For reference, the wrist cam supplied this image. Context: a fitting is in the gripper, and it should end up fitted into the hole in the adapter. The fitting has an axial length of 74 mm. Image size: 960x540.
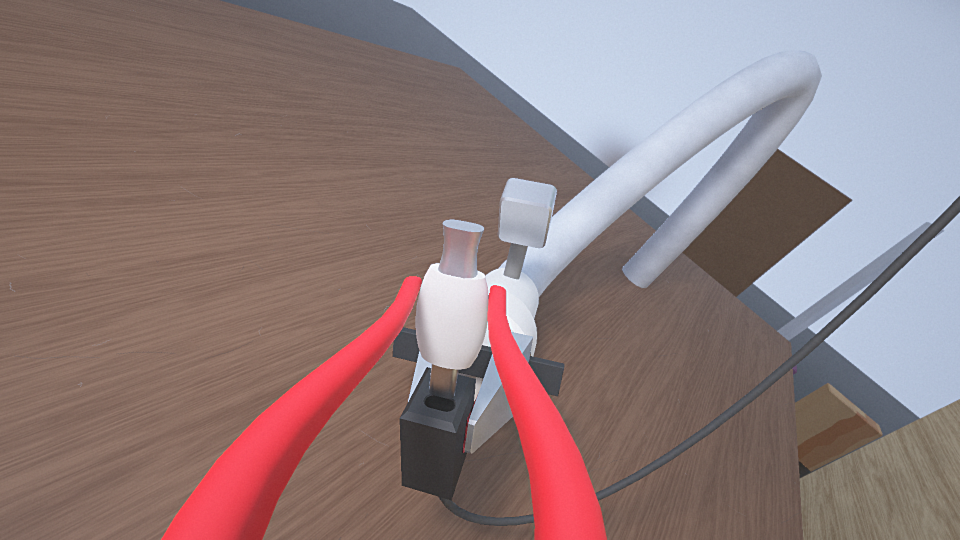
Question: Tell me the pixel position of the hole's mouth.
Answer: [439, 402]

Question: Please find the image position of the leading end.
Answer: [441, 393]

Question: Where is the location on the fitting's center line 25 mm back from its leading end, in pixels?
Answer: [448, 343]

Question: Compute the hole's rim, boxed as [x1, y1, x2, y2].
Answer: [425, 394, 454, 410]

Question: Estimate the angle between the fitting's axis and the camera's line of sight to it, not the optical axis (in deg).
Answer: 50

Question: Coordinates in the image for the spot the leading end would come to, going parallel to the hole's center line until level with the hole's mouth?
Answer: [441, 398]

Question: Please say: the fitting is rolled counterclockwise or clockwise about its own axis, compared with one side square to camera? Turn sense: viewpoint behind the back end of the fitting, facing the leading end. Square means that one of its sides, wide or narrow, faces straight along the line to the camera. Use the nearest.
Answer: Clockwise

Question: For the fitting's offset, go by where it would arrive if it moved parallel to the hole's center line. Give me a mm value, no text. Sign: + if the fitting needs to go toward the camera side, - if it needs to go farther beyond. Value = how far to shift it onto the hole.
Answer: 2

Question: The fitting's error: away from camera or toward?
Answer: Away from the camera.

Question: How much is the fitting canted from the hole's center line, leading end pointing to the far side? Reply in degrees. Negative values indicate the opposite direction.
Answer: -6

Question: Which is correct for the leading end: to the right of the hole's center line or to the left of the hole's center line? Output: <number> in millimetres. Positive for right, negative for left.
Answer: 1

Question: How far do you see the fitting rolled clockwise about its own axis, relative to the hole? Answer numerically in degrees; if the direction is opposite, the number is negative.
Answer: -2

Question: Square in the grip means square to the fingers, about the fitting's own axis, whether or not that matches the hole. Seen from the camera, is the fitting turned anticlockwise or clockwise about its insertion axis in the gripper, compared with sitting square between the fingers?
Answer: Clockwise

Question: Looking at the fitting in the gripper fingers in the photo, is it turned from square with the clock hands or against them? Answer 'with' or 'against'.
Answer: with

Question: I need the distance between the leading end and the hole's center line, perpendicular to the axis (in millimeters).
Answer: 2
